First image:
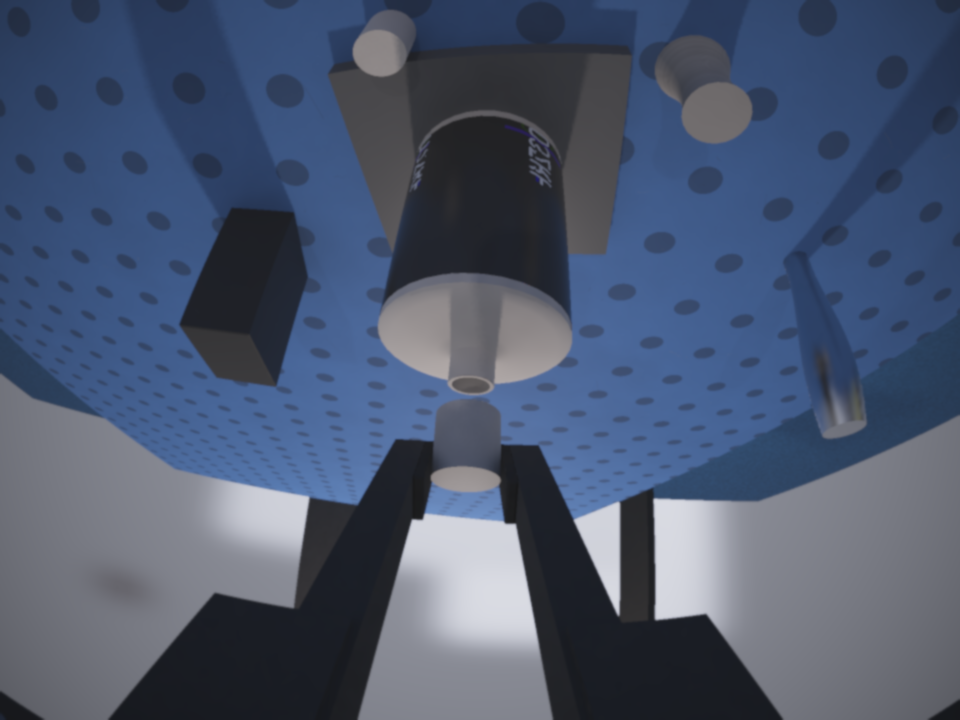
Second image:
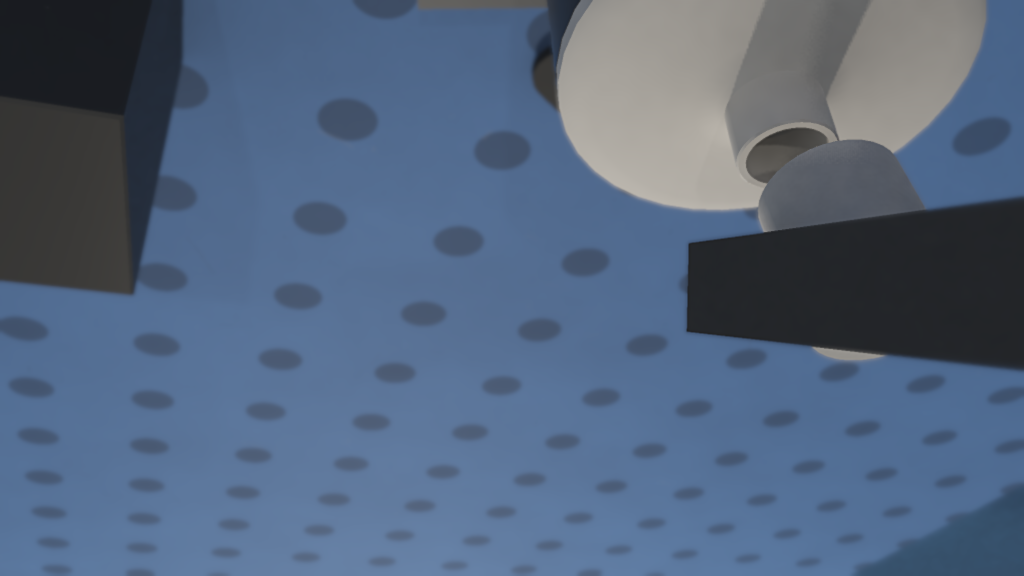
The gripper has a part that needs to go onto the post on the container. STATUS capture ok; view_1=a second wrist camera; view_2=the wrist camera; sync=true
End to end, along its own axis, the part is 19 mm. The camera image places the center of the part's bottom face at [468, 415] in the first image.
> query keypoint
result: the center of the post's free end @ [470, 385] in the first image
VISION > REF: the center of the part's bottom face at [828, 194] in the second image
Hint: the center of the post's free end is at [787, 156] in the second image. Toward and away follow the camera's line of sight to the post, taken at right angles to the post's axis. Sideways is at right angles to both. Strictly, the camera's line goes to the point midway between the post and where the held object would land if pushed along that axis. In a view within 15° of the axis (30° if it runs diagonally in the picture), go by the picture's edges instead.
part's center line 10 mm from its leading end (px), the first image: [467, 447]
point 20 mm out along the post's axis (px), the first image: [465, 450]
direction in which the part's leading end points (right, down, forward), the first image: [0.03, -0.81, 0.59]
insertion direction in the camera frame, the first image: [0.06, -0.88, 0.47]
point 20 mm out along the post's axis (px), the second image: [822, 276]
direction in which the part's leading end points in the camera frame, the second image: [-0.11, -0.74, 0.66]
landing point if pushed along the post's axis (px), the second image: [807, 125]
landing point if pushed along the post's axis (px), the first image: [471, 376]

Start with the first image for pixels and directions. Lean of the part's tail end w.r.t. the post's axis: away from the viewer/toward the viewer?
toward

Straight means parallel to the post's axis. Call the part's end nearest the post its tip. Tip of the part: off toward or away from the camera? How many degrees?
Away, 8.1°

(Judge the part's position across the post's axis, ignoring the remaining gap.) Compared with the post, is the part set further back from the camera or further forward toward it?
Further forward

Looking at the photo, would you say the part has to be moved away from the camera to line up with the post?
Yes

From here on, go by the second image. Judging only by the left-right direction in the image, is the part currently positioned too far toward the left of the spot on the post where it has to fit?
No

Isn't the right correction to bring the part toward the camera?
No

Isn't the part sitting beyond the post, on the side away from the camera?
No
